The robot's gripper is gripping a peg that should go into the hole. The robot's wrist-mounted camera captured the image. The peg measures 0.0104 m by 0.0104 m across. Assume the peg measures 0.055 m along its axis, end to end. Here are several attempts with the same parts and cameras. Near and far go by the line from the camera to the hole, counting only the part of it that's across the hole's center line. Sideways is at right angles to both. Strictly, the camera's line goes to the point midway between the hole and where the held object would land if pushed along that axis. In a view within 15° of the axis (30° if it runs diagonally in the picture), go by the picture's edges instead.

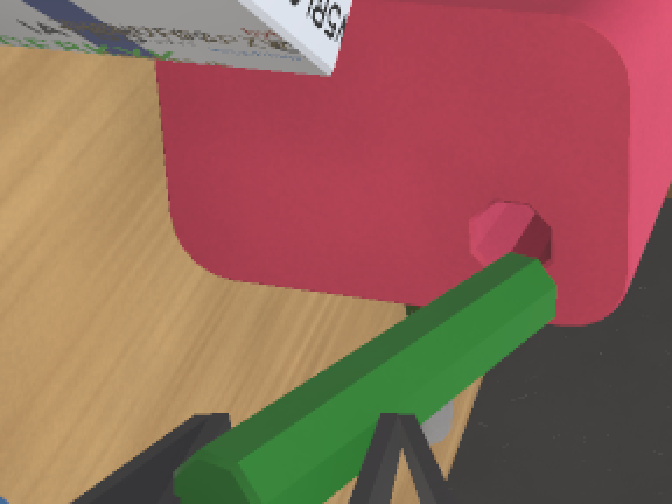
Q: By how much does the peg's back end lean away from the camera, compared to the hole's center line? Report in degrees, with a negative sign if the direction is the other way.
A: -2

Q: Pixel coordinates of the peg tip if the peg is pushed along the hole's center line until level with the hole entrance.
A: [542, 258]

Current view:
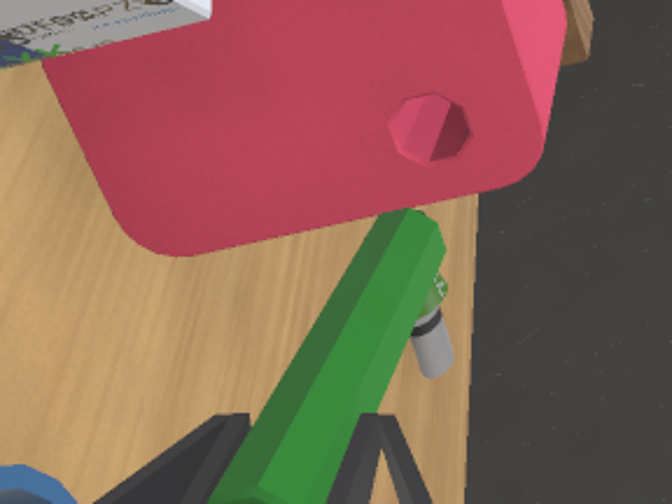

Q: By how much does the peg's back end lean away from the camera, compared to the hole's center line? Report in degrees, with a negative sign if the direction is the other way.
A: -5

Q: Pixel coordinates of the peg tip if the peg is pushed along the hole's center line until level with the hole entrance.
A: [439, 155]

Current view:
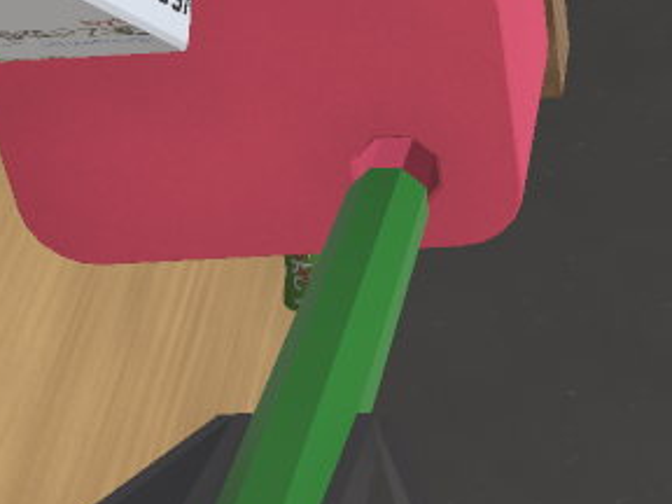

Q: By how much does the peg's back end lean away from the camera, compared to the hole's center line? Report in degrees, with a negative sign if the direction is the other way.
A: 1

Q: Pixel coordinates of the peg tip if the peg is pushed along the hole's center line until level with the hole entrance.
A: [398, 174]

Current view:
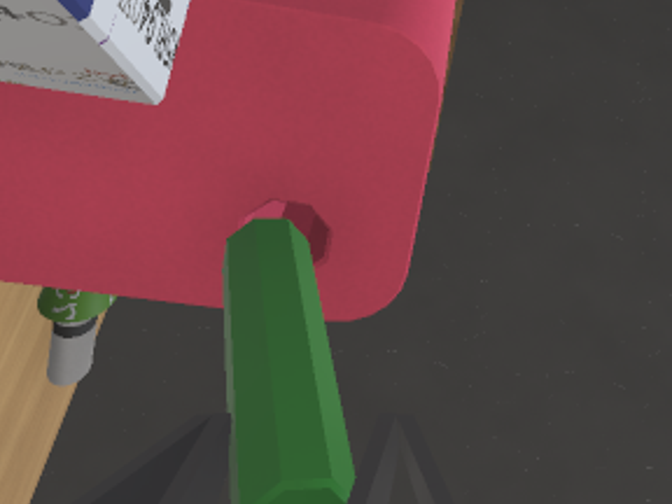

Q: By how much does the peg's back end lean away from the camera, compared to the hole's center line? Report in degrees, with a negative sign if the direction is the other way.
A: -12

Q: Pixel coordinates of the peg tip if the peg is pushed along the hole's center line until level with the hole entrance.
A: [269, 240]
